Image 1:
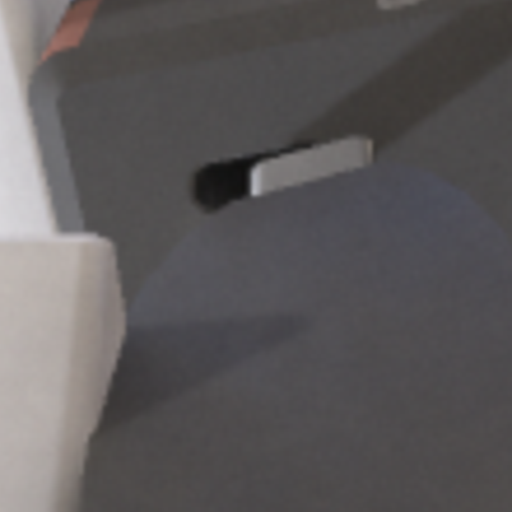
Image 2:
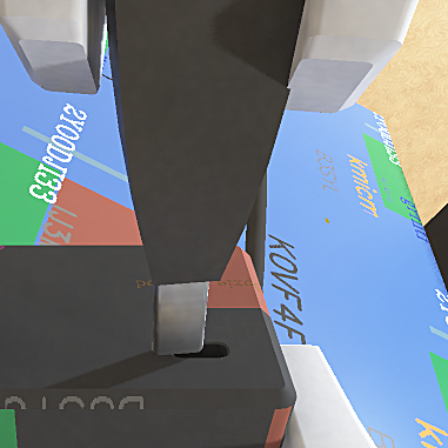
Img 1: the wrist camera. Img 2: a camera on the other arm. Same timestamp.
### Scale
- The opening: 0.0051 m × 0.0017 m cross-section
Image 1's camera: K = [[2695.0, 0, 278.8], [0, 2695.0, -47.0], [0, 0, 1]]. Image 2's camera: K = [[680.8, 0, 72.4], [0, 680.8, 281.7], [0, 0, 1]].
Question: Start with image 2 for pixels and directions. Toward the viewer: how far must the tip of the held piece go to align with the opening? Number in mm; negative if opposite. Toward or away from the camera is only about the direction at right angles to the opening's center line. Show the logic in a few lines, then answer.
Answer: Image 2: tip at (177, 349), opening at (199, 349)
Image 1: tip at (314, 162), opening at (261, 178)
Let g be the gap along the axis, d the offset away from image 2's camera, and s the offset to the right in image 2
s ≈ -1.9 mm
In image 2 it looks -0.4 mm out along the axis: 0.72 g + 0.69 d + 0.01 s = -0.4
In image 1 it looks -0.9 mm out along the axis: 0.27 g + 0.96 d + 0.11 s = -0.9
Solving: g = 0.2 mm, d = -0.8 mm
Answer: -0.8
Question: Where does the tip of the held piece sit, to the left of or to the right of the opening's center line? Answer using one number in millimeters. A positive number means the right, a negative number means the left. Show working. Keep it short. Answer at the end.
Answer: Tip at (177, 349), opening at (199, 349)
Gap along the axis ≈ 0.3 mm
Pushed straight in, it lands at (177, 351)
Its miss has a component of 21.5 px to the left
Scale that way ≈ 11.35 px/mm
Offset = 21.5 / 11.35 = 1.9 mm
Answer: -1.9
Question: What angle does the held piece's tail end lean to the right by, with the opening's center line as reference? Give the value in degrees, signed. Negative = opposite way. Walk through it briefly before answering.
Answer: Tip at (177, 349)
20 mm back along its center line: (190, 147)
If it were straight, that would be at (204, 147)
The difference has a component of 14.4 px to the left
At about 14.31 px/mm, that's 14.4 / 14.31 = 1.0 mm
Its tail end leans asin(1.0 / 20) = 3° that way, so its tip points to the right
Answer: -3
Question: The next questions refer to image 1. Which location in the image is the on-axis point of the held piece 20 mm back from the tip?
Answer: (335, 337)
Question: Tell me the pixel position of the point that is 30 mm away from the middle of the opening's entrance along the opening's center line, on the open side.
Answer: (214, 497)
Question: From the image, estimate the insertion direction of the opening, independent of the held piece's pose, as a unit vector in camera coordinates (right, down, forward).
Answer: [0.03, -0.19, 0.98]
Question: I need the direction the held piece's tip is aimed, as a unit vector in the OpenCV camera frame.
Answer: [-0.02, -0.18, 0.98]
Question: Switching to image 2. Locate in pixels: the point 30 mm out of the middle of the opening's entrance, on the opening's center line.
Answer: (255, 3)
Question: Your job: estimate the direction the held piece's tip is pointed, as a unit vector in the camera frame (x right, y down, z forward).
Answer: [0.05, 0.78, 0.63]
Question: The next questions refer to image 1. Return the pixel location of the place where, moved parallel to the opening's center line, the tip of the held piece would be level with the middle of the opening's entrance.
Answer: (314, 160)
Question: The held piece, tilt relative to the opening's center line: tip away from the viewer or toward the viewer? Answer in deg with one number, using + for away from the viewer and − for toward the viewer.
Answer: 1
